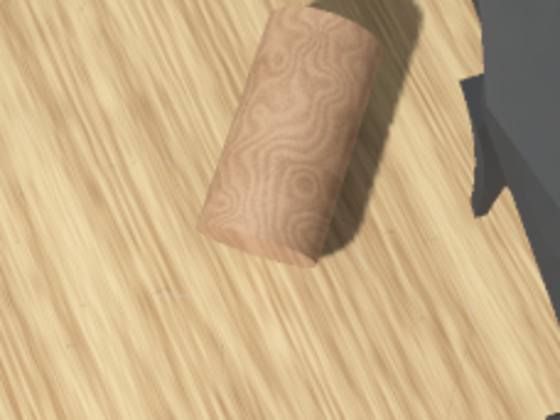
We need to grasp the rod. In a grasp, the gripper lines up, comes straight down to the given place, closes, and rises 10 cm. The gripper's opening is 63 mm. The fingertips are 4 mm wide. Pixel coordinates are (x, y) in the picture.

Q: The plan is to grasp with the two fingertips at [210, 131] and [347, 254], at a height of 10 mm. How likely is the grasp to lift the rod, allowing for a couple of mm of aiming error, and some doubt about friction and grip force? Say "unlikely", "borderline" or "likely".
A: likely
